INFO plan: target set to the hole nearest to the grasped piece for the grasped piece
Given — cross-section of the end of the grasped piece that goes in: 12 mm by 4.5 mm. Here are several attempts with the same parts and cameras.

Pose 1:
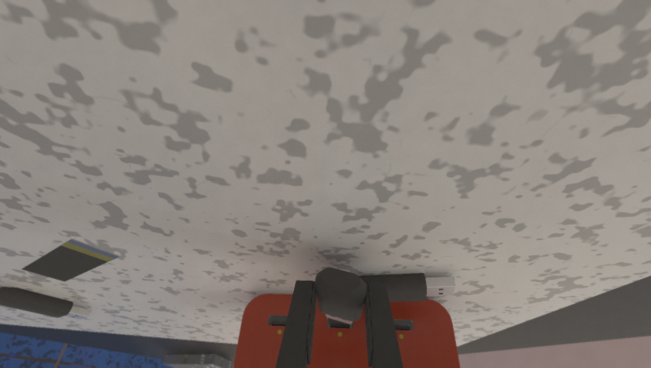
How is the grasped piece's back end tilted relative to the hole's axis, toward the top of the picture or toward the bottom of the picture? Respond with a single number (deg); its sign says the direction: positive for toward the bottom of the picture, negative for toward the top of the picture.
0

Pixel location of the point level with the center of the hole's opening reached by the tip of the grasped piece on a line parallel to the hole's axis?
(339, 322)

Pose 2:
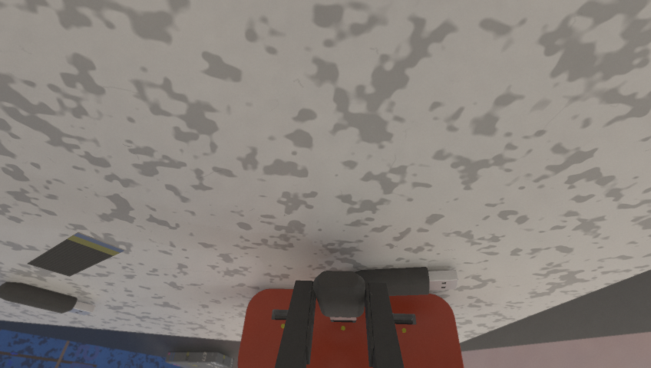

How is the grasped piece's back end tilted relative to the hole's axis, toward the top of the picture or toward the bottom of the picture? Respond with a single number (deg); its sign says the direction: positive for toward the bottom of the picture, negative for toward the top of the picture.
1

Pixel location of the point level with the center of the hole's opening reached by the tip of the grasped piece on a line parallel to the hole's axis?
(342, 321)

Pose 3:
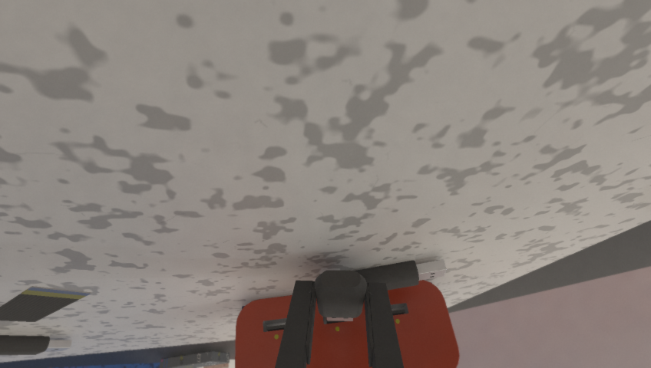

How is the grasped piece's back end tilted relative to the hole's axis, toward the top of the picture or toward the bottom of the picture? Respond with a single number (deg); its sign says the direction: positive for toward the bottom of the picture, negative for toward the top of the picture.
-6

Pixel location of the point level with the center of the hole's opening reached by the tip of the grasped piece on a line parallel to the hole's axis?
(339, 319)

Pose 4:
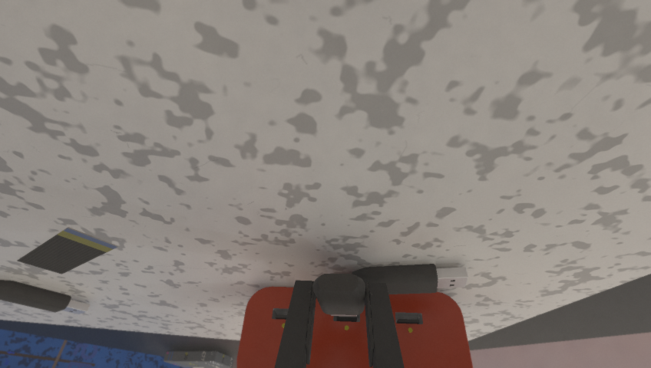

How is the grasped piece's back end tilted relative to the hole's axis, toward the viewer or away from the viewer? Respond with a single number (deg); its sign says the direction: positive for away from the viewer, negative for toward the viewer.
-4

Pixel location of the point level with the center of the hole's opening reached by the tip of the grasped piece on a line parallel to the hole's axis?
(343, 313)

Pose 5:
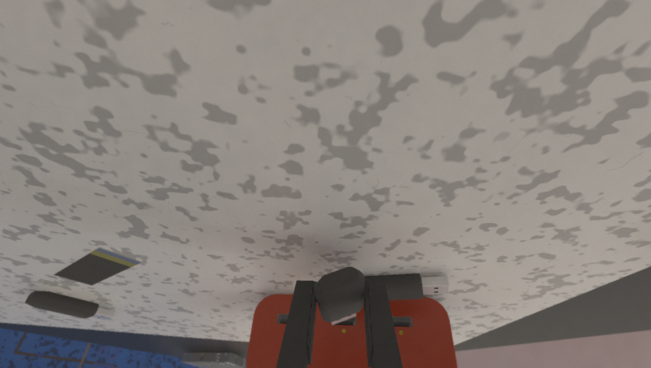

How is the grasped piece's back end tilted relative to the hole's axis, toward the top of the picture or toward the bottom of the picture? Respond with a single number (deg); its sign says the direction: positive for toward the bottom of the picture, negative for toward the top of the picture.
0

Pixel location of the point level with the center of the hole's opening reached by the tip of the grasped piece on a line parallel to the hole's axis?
(343, 328)

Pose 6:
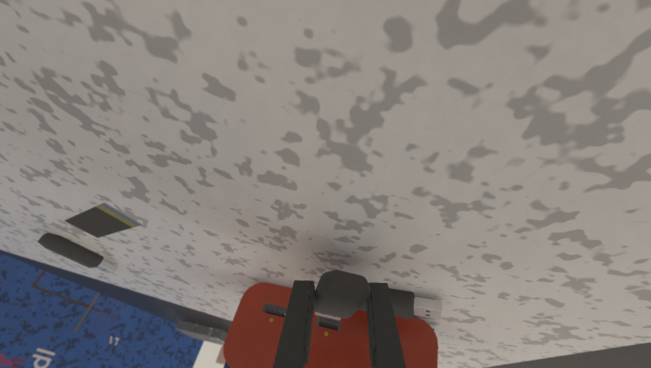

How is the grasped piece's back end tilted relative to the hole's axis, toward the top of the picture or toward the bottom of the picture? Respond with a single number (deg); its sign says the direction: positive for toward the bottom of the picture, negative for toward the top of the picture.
3

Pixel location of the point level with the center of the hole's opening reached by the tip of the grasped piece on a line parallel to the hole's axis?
(328, 323)

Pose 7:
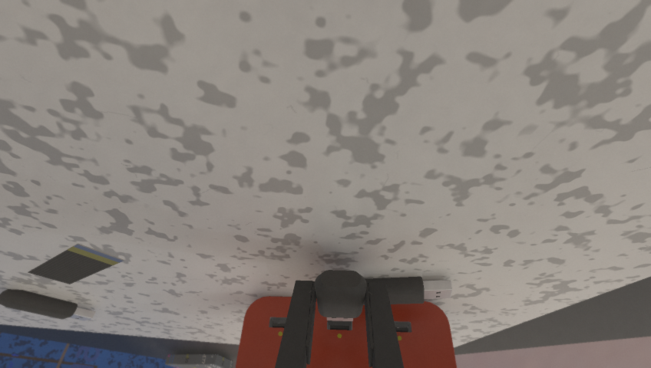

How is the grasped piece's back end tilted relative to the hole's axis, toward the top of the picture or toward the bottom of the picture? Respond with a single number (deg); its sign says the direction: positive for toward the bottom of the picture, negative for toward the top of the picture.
0

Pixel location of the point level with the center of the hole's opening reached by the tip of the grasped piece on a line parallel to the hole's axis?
(339, 324)

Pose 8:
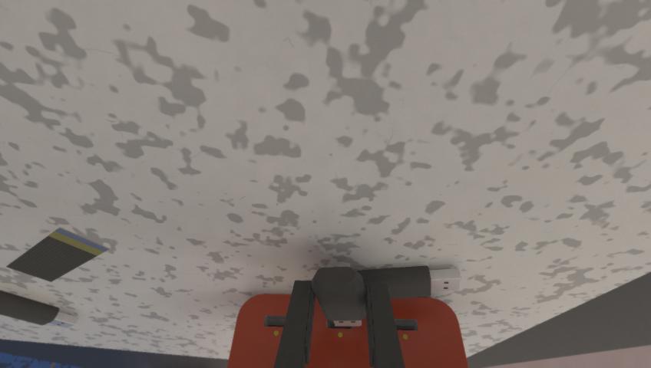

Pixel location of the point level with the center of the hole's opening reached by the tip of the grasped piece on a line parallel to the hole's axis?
(348, 323)
